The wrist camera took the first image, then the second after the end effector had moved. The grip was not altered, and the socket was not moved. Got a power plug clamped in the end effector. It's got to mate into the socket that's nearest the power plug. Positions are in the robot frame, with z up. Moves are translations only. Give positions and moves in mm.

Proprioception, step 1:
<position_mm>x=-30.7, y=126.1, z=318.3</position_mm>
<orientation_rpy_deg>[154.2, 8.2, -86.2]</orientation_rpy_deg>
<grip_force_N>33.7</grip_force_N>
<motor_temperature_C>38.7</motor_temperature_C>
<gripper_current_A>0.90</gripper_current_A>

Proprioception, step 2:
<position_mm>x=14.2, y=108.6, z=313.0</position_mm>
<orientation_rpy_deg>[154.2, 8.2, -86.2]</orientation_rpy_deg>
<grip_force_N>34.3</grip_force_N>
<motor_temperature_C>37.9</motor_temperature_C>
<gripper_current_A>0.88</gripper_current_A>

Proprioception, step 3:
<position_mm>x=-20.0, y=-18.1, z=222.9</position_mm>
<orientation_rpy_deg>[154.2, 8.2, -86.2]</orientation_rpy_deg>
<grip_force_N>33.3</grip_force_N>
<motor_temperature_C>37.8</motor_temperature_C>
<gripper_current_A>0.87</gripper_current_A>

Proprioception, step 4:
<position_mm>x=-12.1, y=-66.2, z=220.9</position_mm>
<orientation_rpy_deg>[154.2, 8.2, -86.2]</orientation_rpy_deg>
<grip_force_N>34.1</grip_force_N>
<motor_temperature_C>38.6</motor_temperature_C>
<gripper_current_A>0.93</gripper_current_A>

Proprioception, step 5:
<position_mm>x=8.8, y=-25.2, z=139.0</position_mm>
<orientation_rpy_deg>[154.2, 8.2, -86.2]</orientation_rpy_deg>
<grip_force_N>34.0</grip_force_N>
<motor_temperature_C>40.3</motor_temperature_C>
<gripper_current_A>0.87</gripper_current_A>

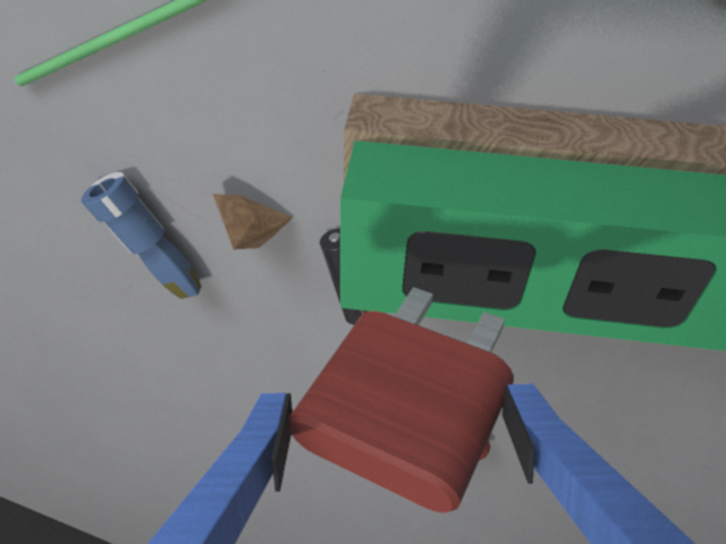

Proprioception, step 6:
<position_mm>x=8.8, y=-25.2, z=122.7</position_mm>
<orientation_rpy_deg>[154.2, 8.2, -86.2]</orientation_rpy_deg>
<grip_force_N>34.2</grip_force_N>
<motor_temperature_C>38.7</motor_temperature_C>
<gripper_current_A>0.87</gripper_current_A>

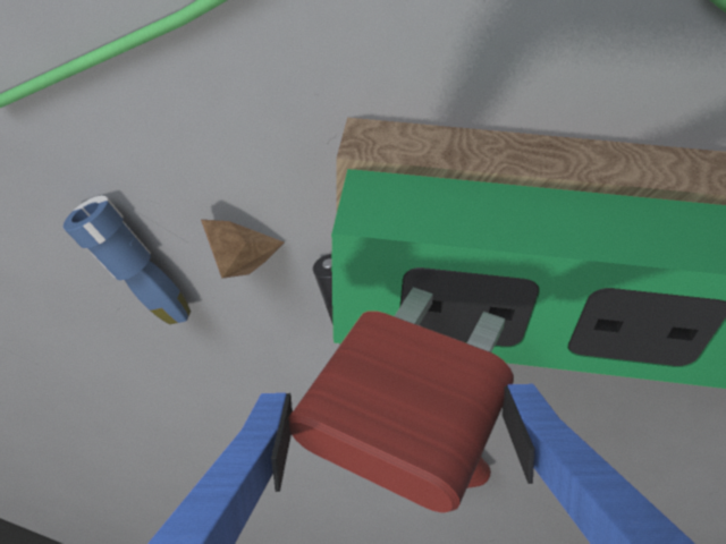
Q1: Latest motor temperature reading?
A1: 38.7 C
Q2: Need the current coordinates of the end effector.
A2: x=8.8, y=-25.2, z=122.7
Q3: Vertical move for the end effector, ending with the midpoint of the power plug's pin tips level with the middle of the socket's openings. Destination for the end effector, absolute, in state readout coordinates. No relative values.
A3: x=8.8, y=-25.2, z=114.9
